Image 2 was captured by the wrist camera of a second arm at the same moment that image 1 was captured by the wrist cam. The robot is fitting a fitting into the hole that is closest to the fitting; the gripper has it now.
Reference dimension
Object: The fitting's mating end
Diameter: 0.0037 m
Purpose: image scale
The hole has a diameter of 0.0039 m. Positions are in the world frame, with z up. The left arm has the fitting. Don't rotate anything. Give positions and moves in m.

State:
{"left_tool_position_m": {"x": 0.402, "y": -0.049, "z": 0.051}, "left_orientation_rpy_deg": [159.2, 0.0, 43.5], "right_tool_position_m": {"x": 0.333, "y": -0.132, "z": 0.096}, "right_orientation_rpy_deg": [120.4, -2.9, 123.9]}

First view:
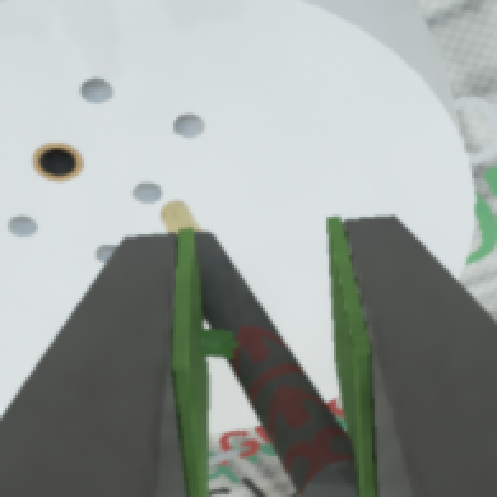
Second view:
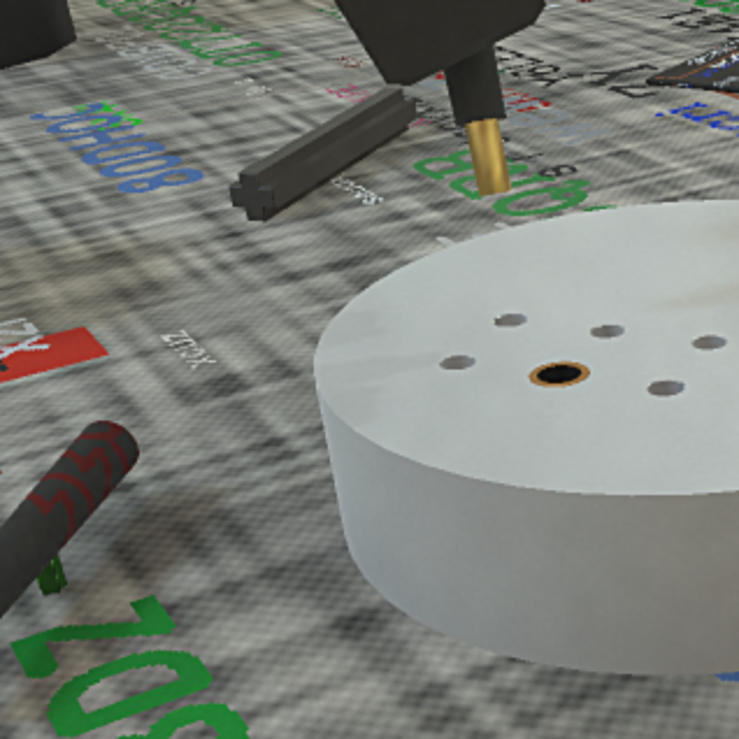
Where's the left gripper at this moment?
{"x": 0.402, "y": -0.049, "z": 0.051}

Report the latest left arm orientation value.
[159.2, 0.0, 43.5]
